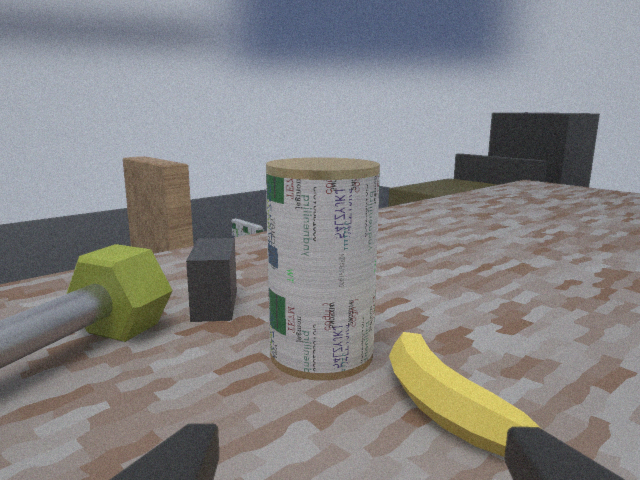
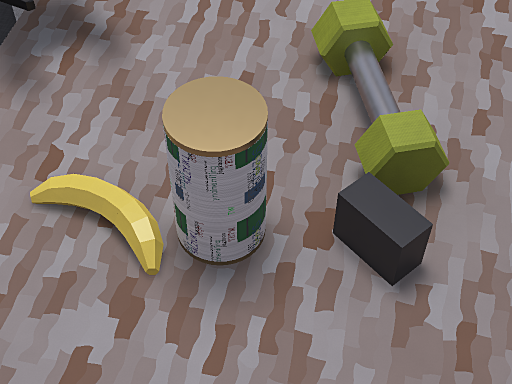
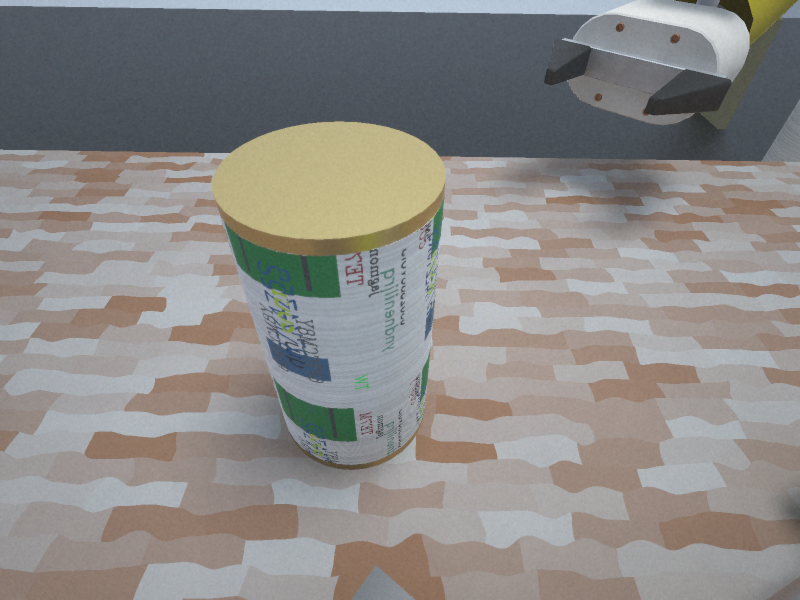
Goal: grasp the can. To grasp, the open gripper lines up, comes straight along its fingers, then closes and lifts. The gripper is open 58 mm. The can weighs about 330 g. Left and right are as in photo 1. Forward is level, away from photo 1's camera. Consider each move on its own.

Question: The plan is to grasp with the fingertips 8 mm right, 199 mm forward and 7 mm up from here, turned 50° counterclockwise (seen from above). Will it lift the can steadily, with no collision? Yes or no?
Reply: No

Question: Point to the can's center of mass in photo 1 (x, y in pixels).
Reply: (322, 263)

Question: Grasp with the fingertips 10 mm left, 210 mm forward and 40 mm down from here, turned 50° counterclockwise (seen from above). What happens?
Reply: The body of the gripper hits the banana on the way in.
